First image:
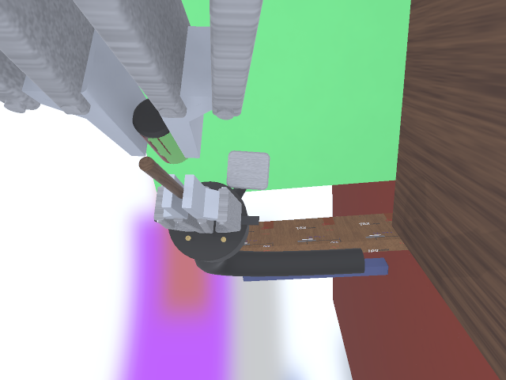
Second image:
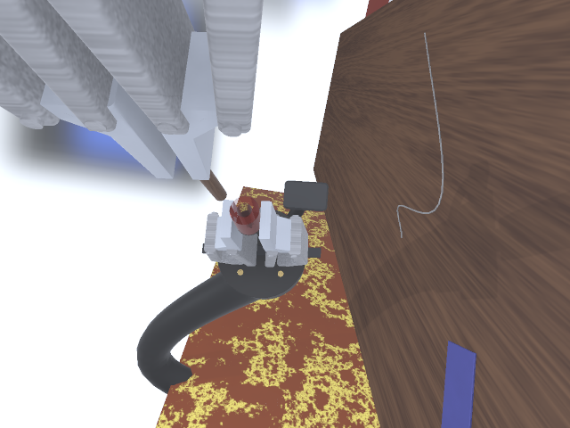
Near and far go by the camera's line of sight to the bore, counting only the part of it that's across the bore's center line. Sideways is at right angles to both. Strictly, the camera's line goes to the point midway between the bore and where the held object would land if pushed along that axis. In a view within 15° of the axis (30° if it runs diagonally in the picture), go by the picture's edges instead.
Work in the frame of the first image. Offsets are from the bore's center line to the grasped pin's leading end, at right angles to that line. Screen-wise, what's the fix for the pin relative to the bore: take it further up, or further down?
Take it further up on the screen.

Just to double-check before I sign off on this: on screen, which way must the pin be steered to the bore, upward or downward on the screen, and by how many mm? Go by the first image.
Upward, 6.7 mm

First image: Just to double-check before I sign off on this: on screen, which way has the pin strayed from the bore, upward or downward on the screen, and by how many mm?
Downward, 6.7 mm

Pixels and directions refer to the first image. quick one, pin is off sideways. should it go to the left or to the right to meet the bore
to the right

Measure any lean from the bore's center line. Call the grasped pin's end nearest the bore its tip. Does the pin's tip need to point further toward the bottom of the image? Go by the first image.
No

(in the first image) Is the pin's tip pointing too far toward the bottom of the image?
Yes

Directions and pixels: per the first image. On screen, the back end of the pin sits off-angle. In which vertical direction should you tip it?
Down

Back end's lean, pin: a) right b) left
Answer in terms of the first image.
b
